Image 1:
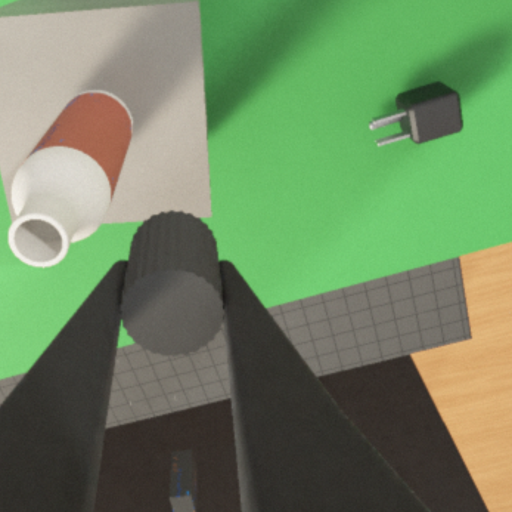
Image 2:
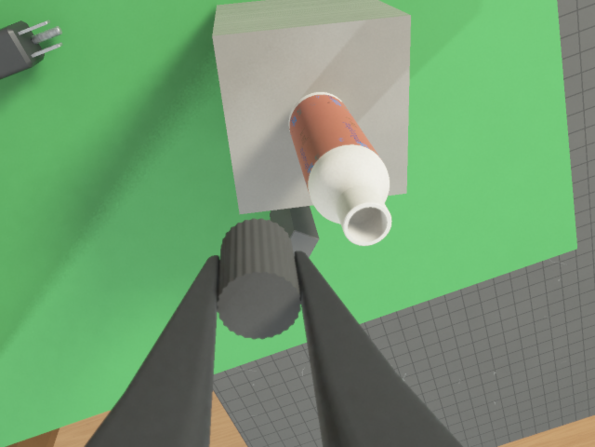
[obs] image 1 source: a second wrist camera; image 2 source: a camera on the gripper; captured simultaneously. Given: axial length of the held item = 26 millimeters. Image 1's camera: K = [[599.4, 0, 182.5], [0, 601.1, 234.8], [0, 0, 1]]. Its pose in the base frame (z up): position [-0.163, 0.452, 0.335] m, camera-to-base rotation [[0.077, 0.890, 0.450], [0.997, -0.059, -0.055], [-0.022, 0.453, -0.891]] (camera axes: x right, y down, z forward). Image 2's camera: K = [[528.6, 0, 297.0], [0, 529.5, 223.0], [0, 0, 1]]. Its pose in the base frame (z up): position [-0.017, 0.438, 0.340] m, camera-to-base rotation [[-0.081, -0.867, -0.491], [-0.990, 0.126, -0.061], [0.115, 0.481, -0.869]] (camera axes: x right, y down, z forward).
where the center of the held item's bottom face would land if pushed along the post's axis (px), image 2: x=255, y=237
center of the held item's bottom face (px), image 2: x=256, y=249
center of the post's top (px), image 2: x=367, y=224
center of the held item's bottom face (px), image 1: x=173, y=250
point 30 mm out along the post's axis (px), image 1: x=3, y=309
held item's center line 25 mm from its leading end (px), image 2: x=259, y=303
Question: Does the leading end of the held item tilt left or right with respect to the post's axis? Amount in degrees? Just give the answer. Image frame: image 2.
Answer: right, 1°
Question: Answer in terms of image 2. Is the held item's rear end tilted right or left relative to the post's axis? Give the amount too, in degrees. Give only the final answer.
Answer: left, 1°
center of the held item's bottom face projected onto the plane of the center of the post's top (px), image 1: x=175, y=236
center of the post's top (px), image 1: x=38, y=241
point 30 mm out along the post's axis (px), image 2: x=394, y=282
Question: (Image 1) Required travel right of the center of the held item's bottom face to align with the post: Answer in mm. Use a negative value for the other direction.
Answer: -32
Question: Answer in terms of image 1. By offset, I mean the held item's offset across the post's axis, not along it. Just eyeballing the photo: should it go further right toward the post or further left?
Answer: It should go further left.
